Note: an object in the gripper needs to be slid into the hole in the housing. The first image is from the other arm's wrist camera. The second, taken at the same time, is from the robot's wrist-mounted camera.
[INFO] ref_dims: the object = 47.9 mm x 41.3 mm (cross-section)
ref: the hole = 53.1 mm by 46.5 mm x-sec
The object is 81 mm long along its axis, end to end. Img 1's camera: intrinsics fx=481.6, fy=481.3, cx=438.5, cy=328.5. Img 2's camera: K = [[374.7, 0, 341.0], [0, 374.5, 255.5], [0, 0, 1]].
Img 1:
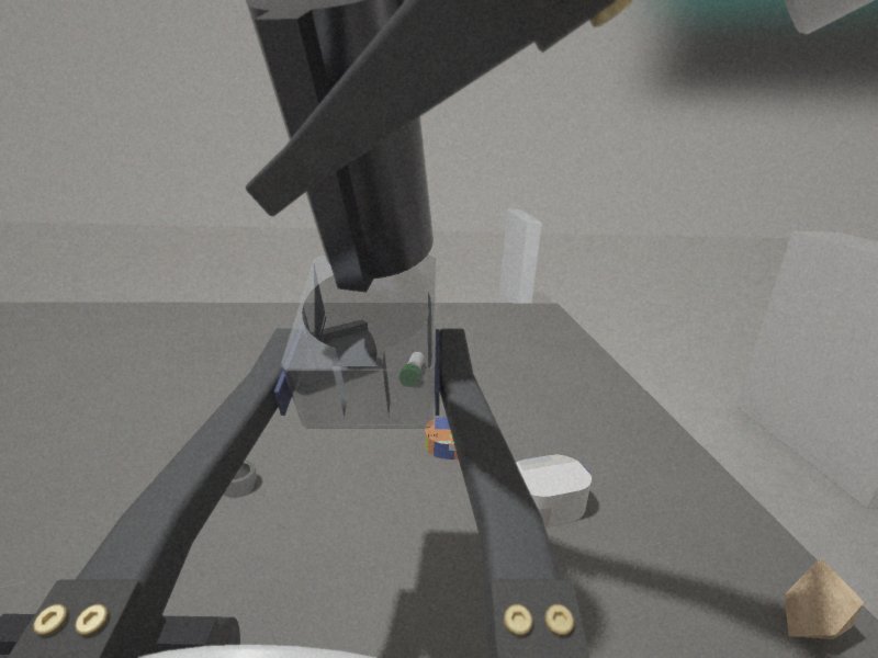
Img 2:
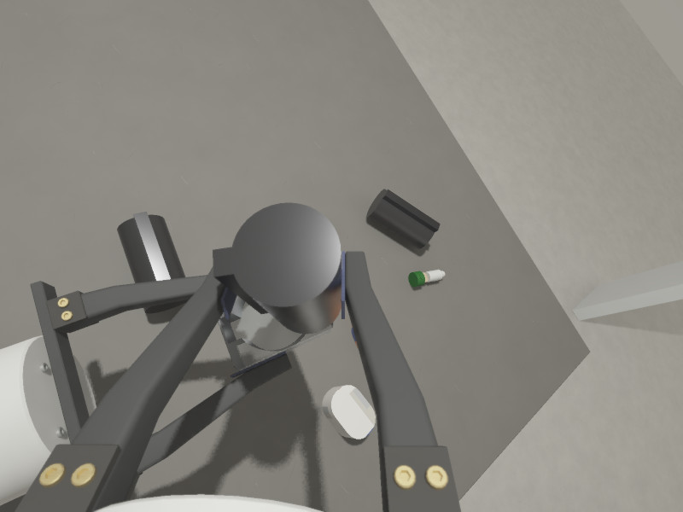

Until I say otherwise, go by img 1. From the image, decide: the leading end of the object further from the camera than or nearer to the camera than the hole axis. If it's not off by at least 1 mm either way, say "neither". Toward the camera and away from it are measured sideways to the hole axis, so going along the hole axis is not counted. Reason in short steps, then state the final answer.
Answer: Tip at (379, 243), hole at (367, 304)
Gap along the axis ≈ 11.4 mm
Pushed straight in, it lands at (381, 267)
Its miss has a component of 35.3 px further from the camera
Scale that way ≈ 1.65 px/mm
Offset = 35.3 / 1.65 = 21.4 mm
Answer: further

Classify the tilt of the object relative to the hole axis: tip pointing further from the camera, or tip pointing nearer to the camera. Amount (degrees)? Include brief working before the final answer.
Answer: Tip at (379, 243)
50 mm back along its center line: (351, 109)
If it were straight, that would be at (365, 106)
The difference has a component of 1.4 px nearer to the camera
At about 1.18 px/mm, that's 1.4 / 1.18 = 1.2 mm
Its tail end leans asin(1.2 / 50) = 1° that way, so its tip points further from the camera
Answer: further, 1°

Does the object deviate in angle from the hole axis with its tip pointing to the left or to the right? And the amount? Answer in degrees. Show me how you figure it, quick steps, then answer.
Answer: Tip at (379, 243)
50 mm back along its center line: (351, 109)
If it were straight, that would be at (365, 106)
The difference has a component of 14.1 px to the left
At about 3.29 px/mm, that's 14.1 / 3.29 = 4.3 mm
Its tail end leans asin(4.3 / 50) = 5° that way, so its tip points to the right
Answer: right, 5°

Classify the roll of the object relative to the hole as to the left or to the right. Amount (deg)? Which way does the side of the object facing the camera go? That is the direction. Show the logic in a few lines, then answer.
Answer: Across its tip, its midline runs from (330, 238) to (430, 248)
Matched to the hole, that would run from (326, 247) to (432, 239)
So it's rolled about 15° to the left
Answer: left, 15°

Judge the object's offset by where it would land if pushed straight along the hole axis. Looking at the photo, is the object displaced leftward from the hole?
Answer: No

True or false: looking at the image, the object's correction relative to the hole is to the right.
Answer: False
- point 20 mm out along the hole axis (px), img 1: (361, 259)
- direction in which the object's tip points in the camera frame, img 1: [0.08, 0.69, 0.72]
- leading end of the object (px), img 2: (307, 297)
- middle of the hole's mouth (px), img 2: (271, 310)
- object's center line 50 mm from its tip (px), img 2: (296, 274)
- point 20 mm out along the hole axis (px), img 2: (266, 306)
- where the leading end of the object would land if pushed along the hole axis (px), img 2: (307, 300)

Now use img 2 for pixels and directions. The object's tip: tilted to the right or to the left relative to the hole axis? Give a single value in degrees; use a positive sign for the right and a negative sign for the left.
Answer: 4

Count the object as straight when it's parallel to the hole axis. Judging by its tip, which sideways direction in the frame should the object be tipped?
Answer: Left
